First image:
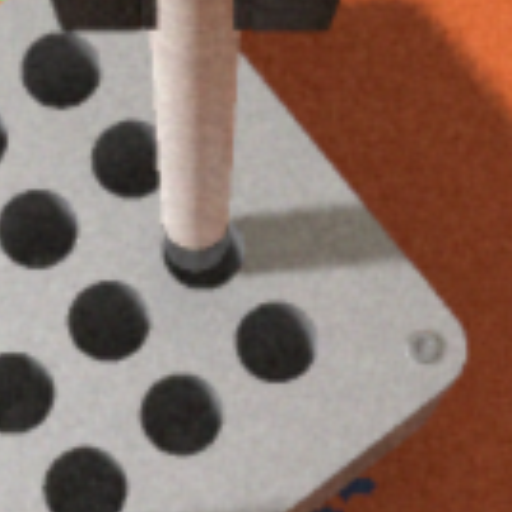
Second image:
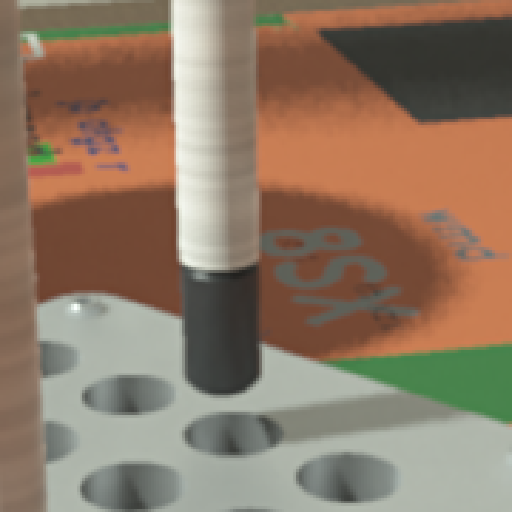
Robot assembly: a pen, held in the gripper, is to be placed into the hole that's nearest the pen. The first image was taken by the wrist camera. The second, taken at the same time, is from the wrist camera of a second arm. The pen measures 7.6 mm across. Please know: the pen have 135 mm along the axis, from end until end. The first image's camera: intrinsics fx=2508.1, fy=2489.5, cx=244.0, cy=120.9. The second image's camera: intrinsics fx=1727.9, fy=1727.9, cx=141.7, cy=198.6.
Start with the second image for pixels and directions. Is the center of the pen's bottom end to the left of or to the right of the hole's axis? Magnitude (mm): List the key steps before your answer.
Lower end at (222, 384), hole at (233, 433)
Gap along the axis ≈ 5.5 mm
Pushed straight in, it lands at (224, 434)
Its miss has a component of 9.3 px to the left
Scale that way ≈ 10.02 px/mm
Offset = 9.3 / 10.02 = 0.9 mm
Final answer: Left, 0.9 mm
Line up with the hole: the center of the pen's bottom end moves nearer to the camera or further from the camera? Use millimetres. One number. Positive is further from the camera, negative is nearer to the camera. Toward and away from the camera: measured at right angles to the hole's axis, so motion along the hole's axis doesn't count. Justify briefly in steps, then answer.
Lower end at (222, 384), hole at (233, 433)
Gap along the axis ≈ 5.5 mm
Pushed straight in, it lands at (224, 434)
Its miss has a component of 0.9 px nearer to the camera
Scale that way ≈ 4.48 px/mm
Offset = 0.9 / 4.48 = 0.2 mm
Final answer: 0.2
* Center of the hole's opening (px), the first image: (203, 249)
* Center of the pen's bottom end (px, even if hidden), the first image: (195, 241)
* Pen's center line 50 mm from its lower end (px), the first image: (195, 139)
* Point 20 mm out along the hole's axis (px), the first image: (204, 215)
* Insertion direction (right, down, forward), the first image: [-0.02, 0.25, 0.97]
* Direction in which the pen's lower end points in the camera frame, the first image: [-0.02, 0.25, 0.97]
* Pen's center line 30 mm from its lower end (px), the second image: (215, 91)
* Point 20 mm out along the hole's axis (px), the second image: (229, 246)
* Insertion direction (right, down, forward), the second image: [0.04, 0.95, 0.32]
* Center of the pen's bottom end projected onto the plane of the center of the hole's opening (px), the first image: (195, 250)
